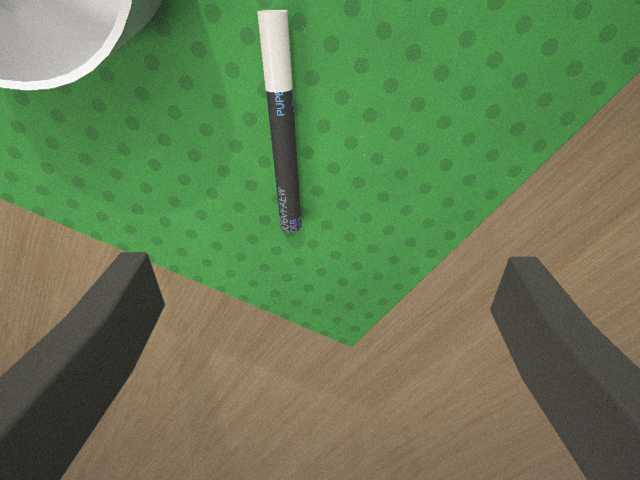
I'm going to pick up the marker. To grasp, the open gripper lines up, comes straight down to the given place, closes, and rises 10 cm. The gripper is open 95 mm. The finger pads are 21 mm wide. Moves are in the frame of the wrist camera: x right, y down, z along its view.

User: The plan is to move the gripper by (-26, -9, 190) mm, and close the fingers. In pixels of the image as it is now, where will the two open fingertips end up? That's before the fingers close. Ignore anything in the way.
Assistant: (227, 243) and (349, 245)

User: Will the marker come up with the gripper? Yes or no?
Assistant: No

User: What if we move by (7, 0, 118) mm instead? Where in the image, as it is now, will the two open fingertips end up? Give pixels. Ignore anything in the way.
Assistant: (253, 259) and (415, 261)

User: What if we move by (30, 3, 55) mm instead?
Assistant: (283, 273) and (508, 276)
